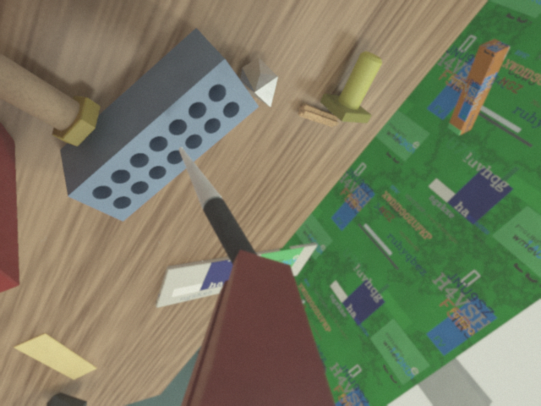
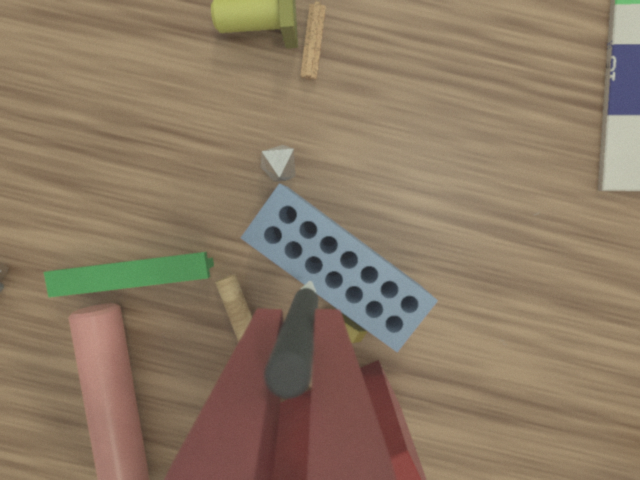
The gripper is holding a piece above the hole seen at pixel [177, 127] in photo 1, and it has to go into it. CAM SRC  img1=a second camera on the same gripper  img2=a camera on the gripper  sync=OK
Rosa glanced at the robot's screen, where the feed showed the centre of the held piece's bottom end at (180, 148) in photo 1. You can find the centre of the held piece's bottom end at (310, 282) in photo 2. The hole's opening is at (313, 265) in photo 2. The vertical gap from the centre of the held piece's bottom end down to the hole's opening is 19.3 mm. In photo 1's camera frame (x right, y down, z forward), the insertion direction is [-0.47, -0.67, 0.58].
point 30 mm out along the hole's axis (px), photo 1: (199, 165)

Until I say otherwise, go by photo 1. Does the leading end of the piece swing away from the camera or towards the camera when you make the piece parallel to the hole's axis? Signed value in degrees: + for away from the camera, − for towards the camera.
1

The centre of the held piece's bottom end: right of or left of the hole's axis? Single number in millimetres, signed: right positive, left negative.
-3.6
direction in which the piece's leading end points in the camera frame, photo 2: [0.02, -0.06, 1.00]
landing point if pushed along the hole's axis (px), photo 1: (168, 125)
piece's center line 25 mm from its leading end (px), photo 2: (307, 293)

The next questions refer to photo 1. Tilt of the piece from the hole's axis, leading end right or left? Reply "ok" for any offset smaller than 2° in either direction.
ok
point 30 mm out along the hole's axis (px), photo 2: (310, 276)
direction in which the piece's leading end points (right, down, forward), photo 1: [-0.49, -0.67, 0.55]

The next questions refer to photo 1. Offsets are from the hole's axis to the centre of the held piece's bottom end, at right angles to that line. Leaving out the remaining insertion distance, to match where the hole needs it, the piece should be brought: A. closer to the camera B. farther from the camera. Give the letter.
B

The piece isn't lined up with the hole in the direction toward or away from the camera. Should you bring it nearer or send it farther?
Farther
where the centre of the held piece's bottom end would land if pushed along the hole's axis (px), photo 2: (312, 274)
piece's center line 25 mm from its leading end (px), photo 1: (202, 185)
